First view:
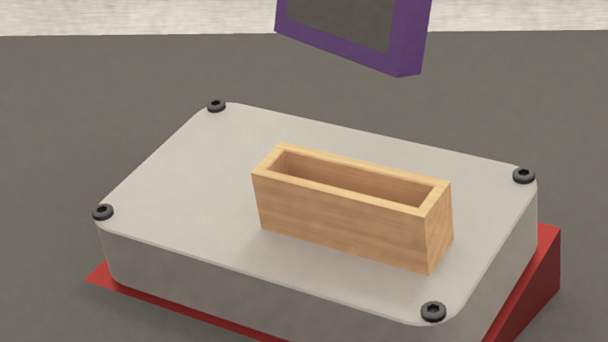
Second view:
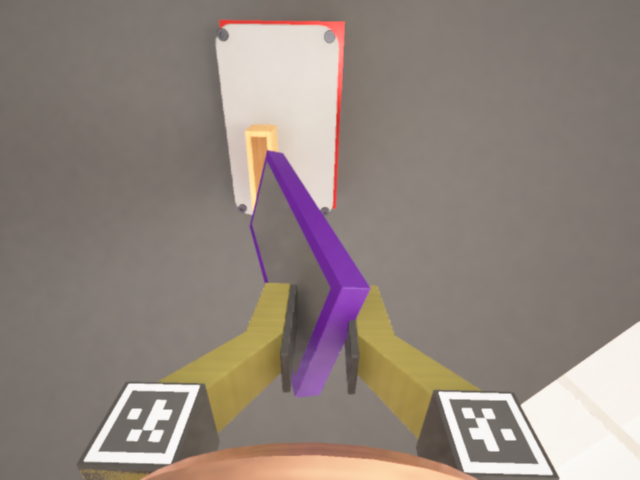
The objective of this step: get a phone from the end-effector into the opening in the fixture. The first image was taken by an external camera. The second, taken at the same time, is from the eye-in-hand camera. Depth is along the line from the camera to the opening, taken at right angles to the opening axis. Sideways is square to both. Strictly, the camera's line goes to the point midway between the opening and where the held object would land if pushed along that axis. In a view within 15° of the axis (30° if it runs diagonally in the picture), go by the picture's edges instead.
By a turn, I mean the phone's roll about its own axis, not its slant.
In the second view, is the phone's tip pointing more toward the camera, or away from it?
away

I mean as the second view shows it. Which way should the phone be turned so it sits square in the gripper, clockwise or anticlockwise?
anticlockwise

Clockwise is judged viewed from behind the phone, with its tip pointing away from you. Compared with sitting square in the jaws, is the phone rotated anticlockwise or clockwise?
clockwise
